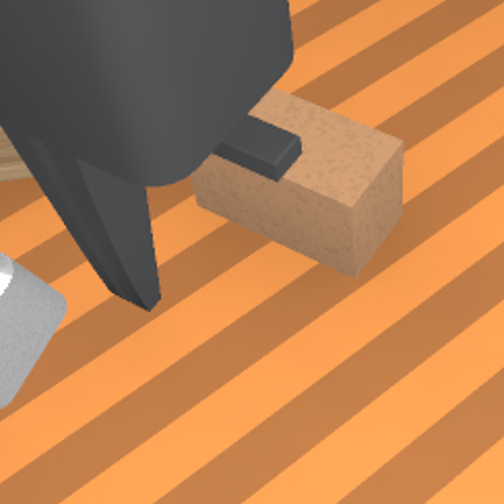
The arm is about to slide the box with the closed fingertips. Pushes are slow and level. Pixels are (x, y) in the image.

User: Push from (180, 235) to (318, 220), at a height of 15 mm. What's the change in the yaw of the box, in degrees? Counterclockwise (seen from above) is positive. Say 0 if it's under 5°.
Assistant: 15

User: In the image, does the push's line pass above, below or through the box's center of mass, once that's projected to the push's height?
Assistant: Below it

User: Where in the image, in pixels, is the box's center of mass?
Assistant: (295, 174)
